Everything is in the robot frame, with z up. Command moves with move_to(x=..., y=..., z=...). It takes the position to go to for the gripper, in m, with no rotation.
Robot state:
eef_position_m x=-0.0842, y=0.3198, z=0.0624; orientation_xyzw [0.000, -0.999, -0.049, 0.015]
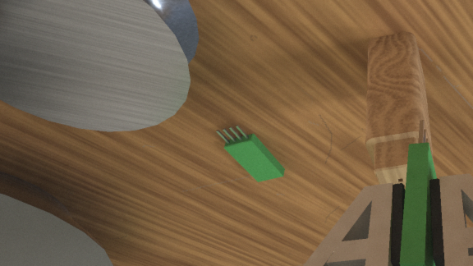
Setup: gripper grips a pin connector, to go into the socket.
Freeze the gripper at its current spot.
move_to(x=-0.0842, y=0.3198, z=0.0624)
